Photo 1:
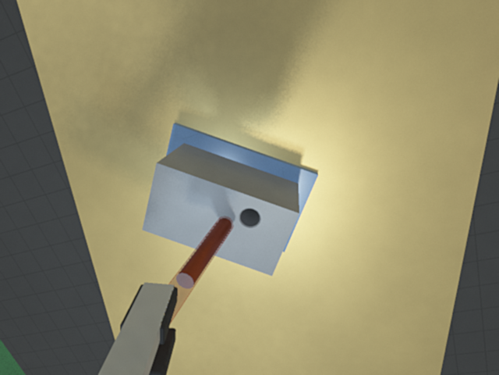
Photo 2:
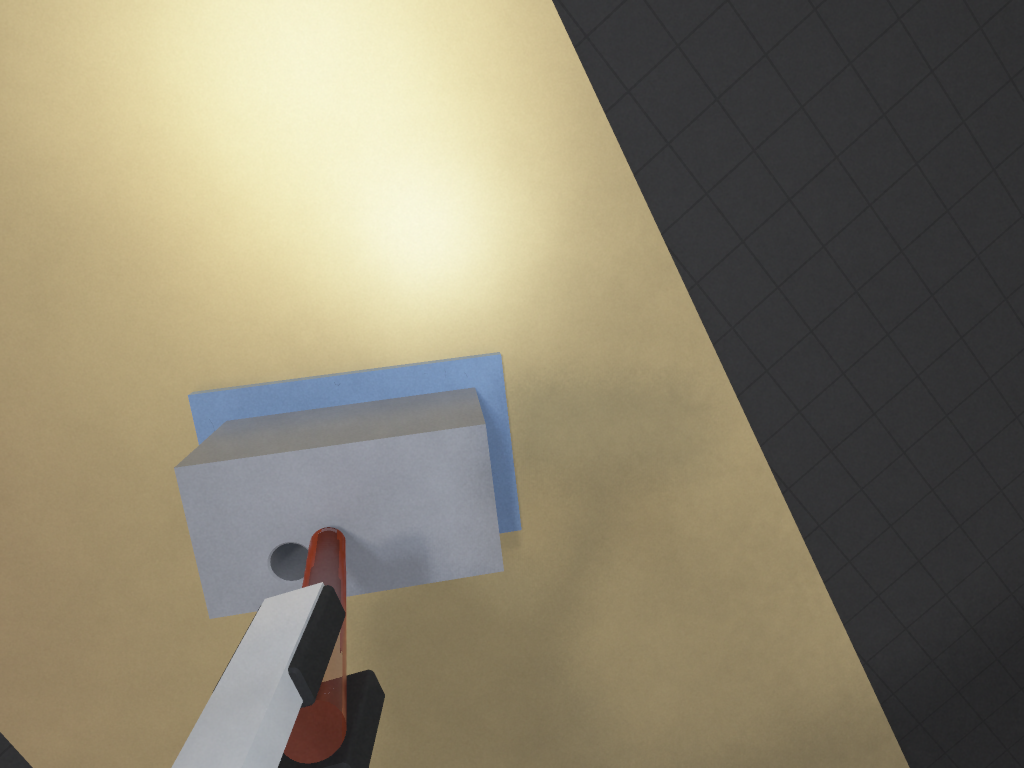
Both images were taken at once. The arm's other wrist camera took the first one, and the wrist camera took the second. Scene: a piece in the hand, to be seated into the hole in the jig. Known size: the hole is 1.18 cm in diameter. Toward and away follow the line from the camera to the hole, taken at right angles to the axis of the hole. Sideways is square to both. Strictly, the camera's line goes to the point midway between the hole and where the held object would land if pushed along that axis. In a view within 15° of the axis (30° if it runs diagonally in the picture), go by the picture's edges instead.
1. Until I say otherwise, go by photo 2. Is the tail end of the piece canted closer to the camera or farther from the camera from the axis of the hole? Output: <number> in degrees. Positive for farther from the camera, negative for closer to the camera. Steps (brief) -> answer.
Tip at (327, 543)
50 mm back along its center line: (321, 618)
If it were straight, that would be at (292, 648)
The difference has a component of 35.1 px closer to the camera
At about 4.41 px/mm, that's 35.1 / 4.41 = 8.0 mm
Its tail end leans asin(8.0 / 50) = 9° that way, so its tip points farther from the camera
Answer: -9

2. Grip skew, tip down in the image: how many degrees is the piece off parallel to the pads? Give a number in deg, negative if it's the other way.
8

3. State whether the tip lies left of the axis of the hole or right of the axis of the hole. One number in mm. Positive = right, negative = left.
7.6

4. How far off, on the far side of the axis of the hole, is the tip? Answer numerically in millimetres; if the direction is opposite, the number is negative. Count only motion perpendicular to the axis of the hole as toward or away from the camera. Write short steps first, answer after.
Photo 2: tip at (327, 543), hole at (291, 563)
Photo 1: tip at (226, 222), hole at (249, 218)
Let g be the gap along the axis, d the offset away from photo 2's camera, and s the offset to the right in photo 2
s ≈ 7.6 mm
In photo 2 it looks -8.1 mm out along the axis: 0.48 g + 0.88 d - 0.03 s = -8.1
In photo 1 it looks 6.5 mm out along the axis: 0.47 g - 0.75 d - 0.48 s = 6.5
Solving: g = 3.9 mm, d = -11.1 mm
Answer: -11.1
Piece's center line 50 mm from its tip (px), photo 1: (185, 280)
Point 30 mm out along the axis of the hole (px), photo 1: (241, 245)
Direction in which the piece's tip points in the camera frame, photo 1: [0.29, -0.40, 0.87]
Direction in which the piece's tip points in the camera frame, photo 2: [-0.25, -0.08, 0.97]
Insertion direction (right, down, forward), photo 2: [-0.13, -0.21, 0.97]
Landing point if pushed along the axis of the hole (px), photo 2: (329, 537)
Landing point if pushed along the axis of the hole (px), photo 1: (227, 219)

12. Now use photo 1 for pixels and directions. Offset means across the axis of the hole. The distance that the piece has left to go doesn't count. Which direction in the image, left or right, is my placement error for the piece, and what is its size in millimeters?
Left, 12.0 mm
